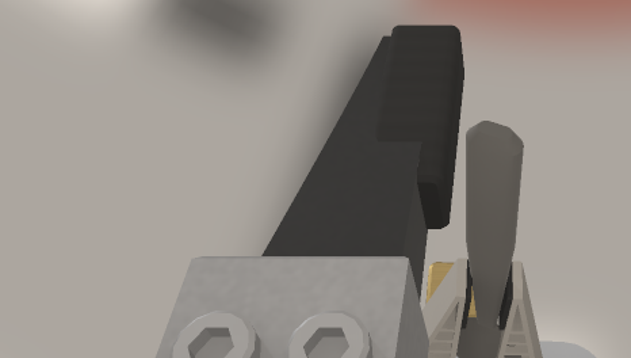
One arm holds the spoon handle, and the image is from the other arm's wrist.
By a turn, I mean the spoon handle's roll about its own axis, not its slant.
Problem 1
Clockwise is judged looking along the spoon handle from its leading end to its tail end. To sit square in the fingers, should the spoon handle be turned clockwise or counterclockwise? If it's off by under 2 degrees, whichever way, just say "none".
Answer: counterclockwise
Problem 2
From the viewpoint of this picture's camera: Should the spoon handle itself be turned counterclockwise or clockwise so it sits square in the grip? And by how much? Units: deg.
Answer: 22 degrees counterclockwise
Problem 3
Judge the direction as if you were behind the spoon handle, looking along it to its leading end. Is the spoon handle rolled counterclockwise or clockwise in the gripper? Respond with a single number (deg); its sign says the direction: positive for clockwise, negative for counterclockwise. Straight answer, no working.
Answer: -22
